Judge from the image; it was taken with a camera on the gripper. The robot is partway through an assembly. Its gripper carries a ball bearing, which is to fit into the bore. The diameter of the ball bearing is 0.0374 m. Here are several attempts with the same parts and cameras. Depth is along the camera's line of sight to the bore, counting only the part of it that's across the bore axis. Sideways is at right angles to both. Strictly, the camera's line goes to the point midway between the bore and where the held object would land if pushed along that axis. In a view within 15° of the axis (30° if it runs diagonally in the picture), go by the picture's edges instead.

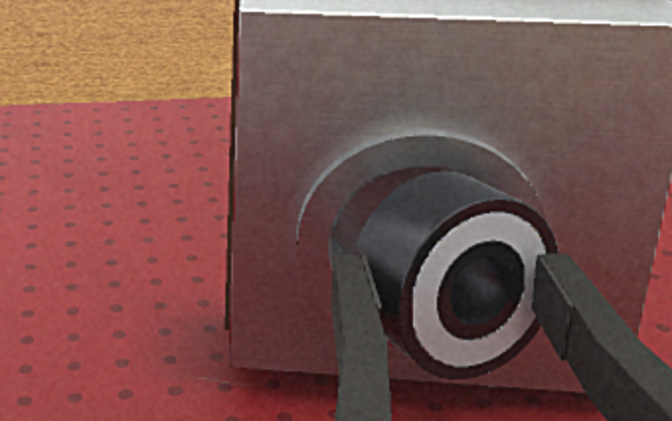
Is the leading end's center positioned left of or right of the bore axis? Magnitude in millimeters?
Right, 1.3 mm
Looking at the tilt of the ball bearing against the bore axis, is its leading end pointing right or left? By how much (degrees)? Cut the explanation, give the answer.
Left, 28°
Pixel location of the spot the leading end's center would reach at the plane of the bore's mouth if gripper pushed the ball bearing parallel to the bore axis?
(423, 233)
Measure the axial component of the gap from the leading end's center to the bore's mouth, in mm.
10.0 mm

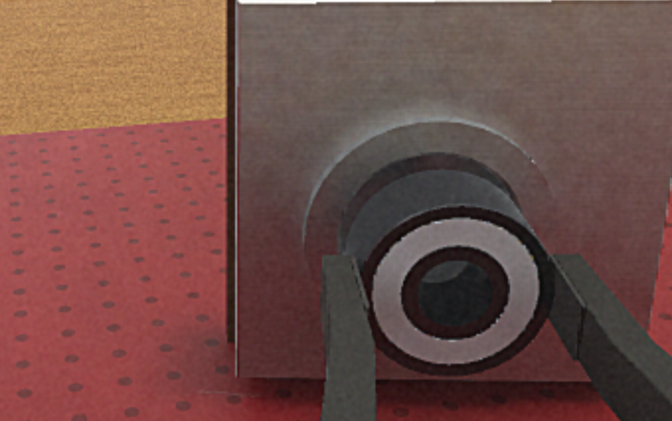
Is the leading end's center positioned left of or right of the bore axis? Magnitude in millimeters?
Left, 0.1 mm
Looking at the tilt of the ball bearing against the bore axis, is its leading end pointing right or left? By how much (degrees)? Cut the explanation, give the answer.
0°
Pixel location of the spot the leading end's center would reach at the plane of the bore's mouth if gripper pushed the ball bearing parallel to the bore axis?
(429, 238)
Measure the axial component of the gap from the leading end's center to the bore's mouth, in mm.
6.4 mm

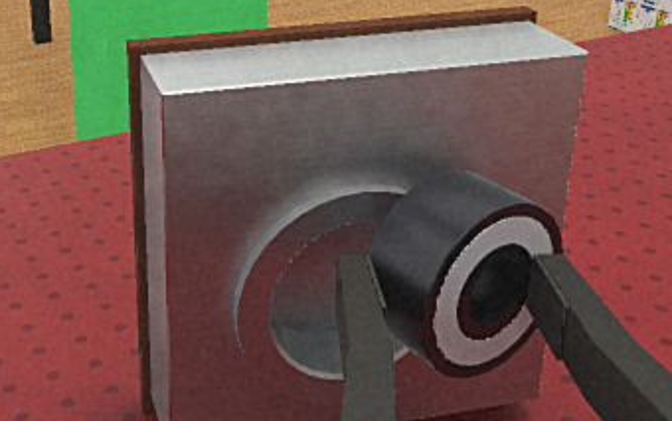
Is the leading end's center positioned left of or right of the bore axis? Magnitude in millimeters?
Right, 19.0 mm
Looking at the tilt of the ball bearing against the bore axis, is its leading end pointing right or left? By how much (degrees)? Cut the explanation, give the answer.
Left, 14°
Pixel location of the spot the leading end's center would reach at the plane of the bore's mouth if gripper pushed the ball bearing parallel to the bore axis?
(417, 236)
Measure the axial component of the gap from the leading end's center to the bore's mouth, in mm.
7.6 mm
